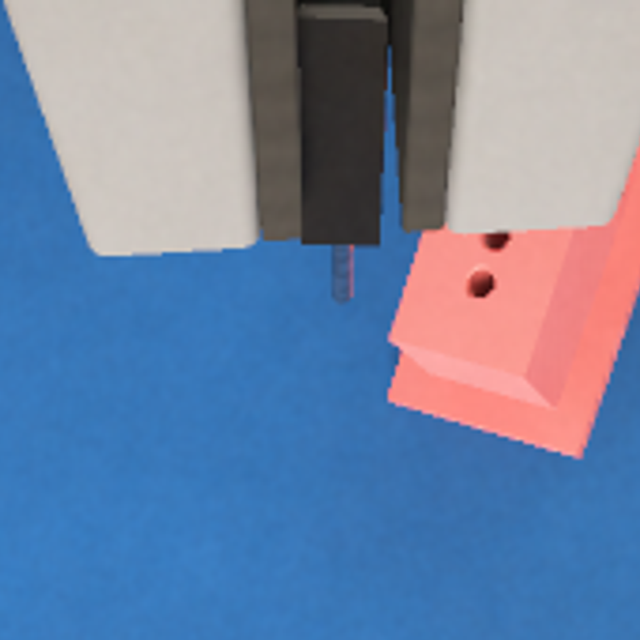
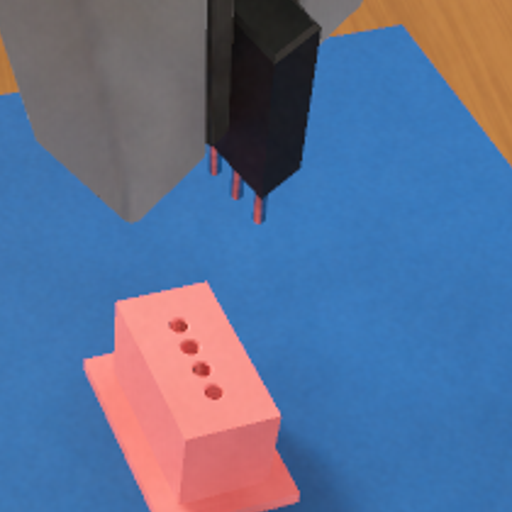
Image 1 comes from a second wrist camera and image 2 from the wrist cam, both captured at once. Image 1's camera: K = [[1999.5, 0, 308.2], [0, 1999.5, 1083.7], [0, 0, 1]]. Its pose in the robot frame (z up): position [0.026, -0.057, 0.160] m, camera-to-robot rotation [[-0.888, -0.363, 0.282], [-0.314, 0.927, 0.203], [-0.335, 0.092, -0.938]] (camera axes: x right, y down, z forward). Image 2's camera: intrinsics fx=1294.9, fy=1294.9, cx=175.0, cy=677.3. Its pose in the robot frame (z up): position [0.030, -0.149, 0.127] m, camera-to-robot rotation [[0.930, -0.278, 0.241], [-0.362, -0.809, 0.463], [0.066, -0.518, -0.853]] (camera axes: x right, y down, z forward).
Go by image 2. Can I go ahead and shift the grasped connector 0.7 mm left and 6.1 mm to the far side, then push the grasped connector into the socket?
No. That move goes the wrong way. Swing the grasped connector's tail end 2° right and 23° to the far side, pivoting on its lower end. Turn it 19° clockwise, as seen from its tail end. Move the grasped connector 0.7 mm left and 6.1 mm to the near side. Then push it straight in.
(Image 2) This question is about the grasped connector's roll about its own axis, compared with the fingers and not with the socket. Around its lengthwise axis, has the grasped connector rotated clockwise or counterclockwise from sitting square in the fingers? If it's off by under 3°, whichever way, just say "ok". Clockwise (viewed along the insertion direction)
clockwise
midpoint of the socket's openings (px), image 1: (504, 210)
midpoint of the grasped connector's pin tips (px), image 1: (345, 221)
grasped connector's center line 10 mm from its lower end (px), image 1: (345, 90)
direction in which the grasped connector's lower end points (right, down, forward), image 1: [0.02, 0.15, 0.99]
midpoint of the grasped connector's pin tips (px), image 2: (225, 181)
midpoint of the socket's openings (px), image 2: (196, 357)
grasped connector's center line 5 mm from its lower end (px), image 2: (227, 144)
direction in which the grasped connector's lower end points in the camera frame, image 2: [0.02, 0.15, 0.99]
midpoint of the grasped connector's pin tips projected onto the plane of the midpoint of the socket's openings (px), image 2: (211, 305)
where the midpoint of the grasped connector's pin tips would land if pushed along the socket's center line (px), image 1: (416, 291)
